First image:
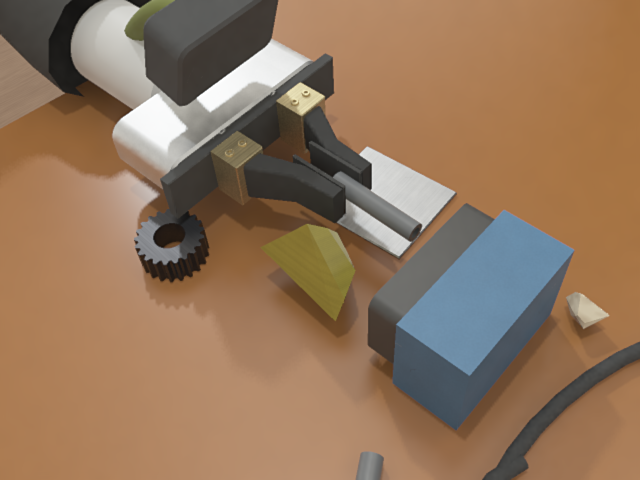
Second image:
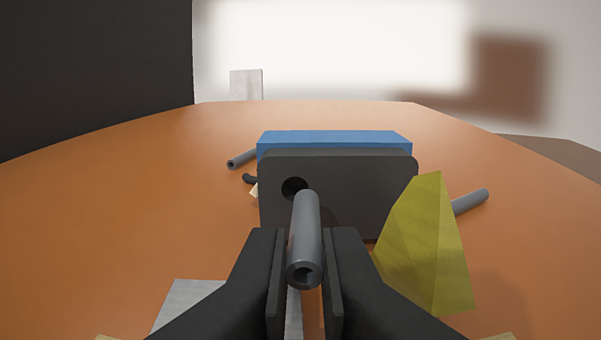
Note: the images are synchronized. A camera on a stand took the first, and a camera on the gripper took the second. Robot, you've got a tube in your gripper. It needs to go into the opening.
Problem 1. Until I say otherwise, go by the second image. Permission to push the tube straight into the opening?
Not yet. Shift the tube 4 mm left. Then push it straight in.
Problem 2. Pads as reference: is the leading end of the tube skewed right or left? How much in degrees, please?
Right, 1.3 degrees
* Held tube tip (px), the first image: (415, 232)
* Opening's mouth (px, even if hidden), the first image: (444, 241)
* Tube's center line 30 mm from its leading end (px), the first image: (362, 197)
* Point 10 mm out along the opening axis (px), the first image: (425, 229)
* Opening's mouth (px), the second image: (295, 189)
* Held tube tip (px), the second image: (306, 200)
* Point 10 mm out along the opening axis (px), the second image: (294, 199)
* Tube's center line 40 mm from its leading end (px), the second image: (304, 262)
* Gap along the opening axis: 12 mm
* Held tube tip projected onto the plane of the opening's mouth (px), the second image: (306, 188)
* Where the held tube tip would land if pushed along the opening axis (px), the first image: (438, 247)
